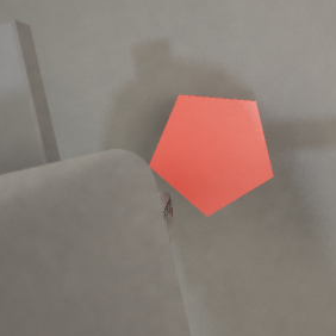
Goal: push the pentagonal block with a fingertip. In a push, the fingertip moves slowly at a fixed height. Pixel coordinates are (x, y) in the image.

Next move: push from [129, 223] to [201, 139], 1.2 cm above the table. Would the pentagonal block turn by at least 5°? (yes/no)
yes
